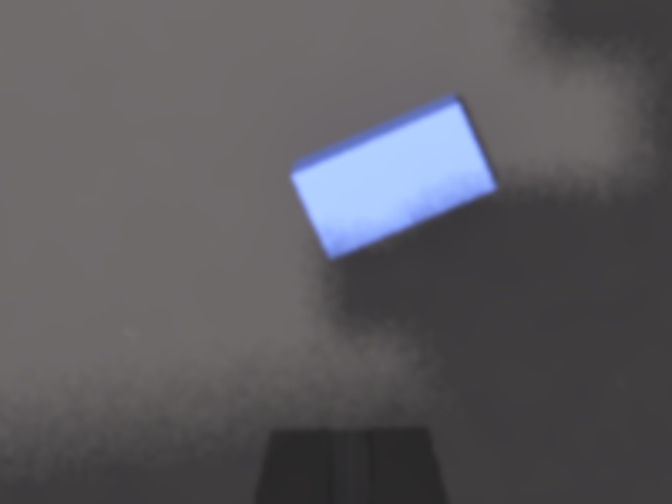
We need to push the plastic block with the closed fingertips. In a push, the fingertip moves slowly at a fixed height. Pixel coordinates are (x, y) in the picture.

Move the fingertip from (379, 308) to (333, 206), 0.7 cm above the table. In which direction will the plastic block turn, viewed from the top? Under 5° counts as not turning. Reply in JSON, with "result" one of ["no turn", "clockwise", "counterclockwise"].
{"result": "clockwise"}
